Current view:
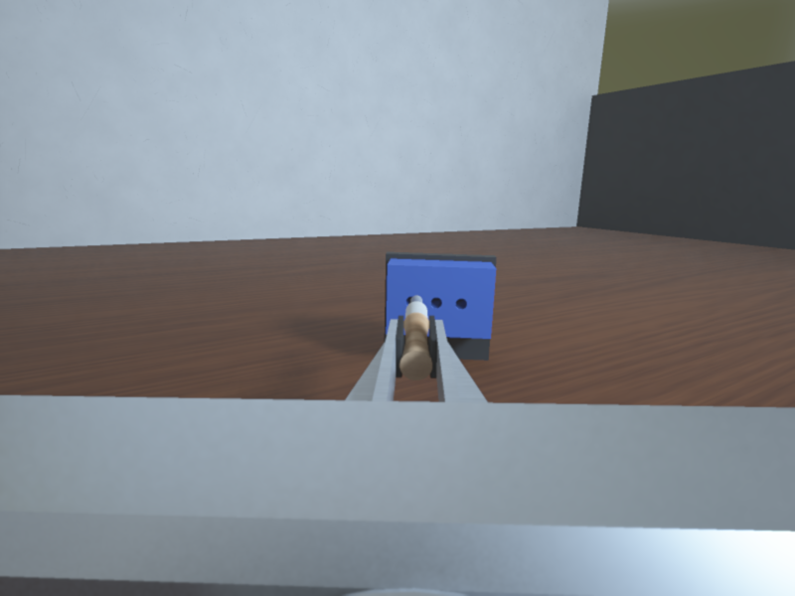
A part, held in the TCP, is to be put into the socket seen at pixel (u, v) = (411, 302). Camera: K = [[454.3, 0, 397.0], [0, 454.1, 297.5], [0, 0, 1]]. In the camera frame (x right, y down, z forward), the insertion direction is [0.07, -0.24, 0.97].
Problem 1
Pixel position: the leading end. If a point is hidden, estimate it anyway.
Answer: (416, 300)

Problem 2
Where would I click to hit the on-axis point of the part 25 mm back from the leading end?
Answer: (416, 318)

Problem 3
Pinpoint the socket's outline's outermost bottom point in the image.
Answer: (411, 307)

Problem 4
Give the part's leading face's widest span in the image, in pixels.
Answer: 11

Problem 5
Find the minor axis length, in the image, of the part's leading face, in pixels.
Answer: 11

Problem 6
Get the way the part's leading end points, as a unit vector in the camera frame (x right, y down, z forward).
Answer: [0.04, -0.27, 0.96]

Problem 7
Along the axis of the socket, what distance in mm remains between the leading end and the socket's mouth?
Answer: Hard to tell when looking along the axis: probably 18 to 42 mm. A look from the side would settle it.

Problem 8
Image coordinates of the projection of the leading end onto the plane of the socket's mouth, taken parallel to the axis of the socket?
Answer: (418, 287)

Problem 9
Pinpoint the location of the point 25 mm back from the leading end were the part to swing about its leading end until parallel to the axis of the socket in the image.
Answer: (414, 316)

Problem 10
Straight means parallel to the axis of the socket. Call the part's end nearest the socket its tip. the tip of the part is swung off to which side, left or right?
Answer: left

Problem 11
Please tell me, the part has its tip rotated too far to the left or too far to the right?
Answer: Too far to the left.

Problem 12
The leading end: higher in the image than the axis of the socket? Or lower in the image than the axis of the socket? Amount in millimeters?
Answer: 7.9 mm higher

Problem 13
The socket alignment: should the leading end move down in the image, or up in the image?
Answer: down

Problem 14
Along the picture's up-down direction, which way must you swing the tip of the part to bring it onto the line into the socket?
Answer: Downward

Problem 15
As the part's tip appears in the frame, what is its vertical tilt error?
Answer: Tip tilted up
